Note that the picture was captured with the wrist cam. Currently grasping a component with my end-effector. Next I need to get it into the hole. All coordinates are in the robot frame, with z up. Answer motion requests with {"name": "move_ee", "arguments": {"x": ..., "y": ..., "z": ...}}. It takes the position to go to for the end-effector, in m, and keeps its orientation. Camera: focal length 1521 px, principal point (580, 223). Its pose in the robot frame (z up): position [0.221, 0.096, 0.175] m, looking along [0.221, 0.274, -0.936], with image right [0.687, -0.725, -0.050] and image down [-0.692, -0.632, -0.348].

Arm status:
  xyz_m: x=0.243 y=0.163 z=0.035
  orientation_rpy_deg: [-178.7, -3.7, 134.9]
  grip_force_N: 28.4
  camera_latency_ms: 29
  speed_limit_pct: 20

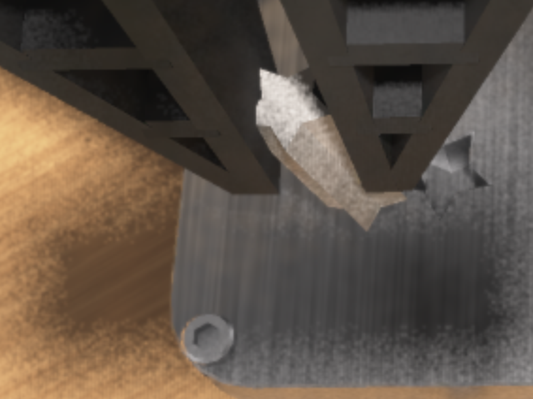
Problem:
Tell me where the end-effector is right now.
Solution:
x=0.243 y=0.163 z=0.035
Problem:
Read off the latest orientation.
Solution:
[-178.7, -3.7, 134.9]
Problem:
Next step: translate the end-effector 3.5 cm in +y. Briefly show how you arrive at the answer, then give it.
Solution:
Now at x=0.243 y=0.163 z=0.035
Move by x=0.000 y=0.035 z=0.000
x: 0.243 + 0.000 = 0.243
y: 0.163 + 0.035 = 0.198
z: 0.035 + 0.000 = 0.035
Answer: {"name": "move_ee", "arguments": {"x": 0.243, "y": 0.198, "z": 0.035}}
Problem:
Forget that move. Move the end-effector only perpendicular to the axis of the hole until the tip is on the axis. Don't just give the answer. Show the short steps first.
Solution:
Now at x=0.243 y=0.163 z=0.035
Move by x=0.010 y=0.001 z=0.000
x: 0.243 + 0.010 = 0.253
y: 0.163 + 0.001 = 0.164
z: 0.035 + 0.000 = 0.035
Answer: {"name": "move_ee", "arguments": {"x": 0.253, "y": 0.164, "z": 0.035}}
